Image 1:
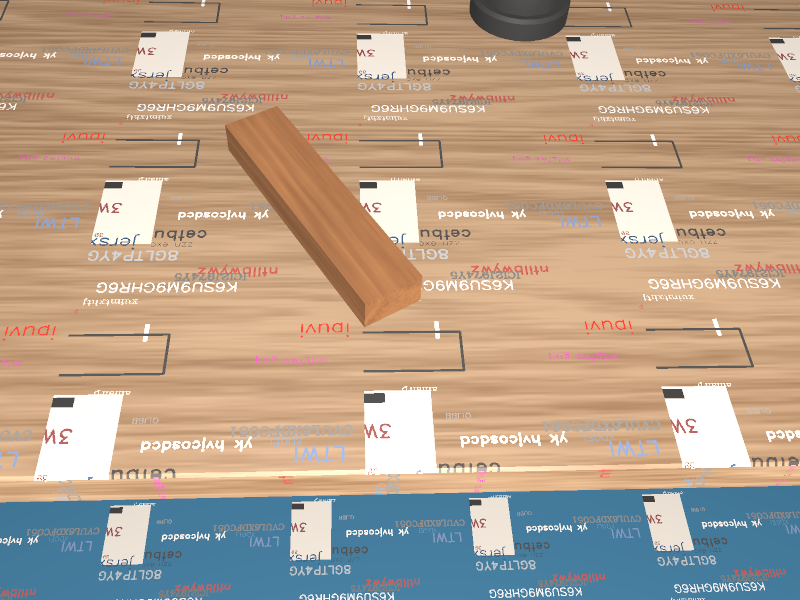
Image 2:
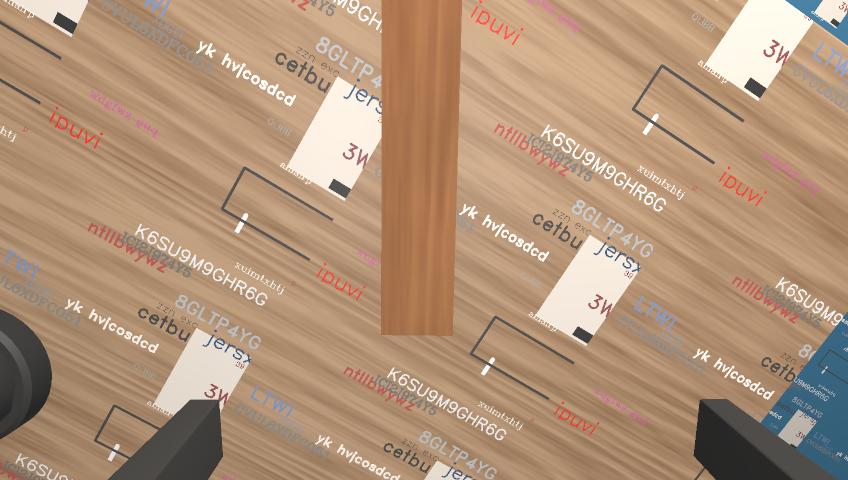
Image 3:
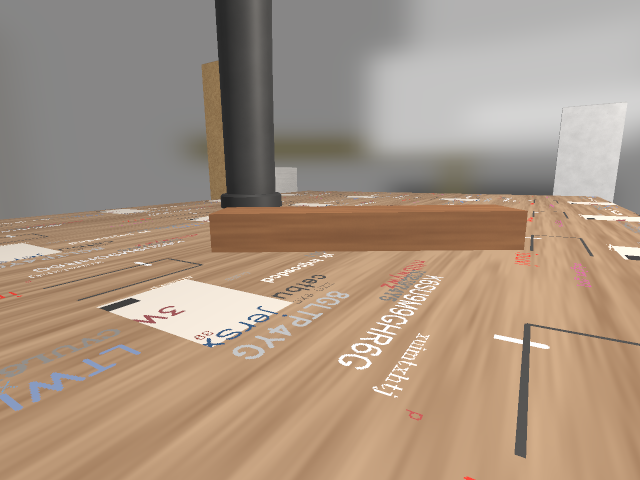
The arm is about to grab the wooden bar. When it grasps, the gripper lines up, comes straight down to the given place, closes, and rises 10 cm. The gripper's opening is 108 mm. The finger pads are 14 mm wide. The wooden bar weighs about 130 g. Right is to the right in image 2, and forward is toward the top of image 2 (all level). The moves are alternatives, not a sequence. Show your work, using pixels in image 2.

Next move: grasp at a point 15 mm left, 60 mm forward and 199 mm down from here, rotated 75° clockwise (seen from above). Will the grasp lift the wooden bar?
Open fingertips: (385, 68) and (429, 242)
Their height above the table: 8 mm
Way in: a finger hits the wooden bar at (395, 59).
Answer: No.

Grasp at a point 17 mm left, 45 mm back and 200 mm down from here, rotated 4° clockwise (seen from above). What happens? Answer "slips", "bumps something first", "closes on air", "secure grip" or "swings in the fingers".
Open fingertips: (322, 315) and (488, 327)
Their height above the table: 7 mm
Way in: clear.
The fingers overlap it by 18 mm from their tips.
Width at the pads: 44 mm
Once gripped, the pads press on it head-on.
Weight: about 130 g
Center of mass: (419, 170), 97 mm horizontally from the middle of where it's gripped
The pads can hold that.
Answer: secure grip

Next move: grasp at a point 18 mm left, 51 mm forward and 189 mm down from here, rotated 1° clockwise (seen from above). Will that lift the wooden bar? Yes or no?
Open fingertips: (311, 170) and (494, 175)
Their height above the table: 19 mm
Way in: clear.
The fingers overlap it by 6 mm from their tips.
Width at the pads: 43 mm
Once gripped, the pads press on it head-on.
Weight: about 130 g
Center of mass: (419, 170), 2 mm horizontally from the middle of where it's gripped
The pads can hold that.
Answer: Yes
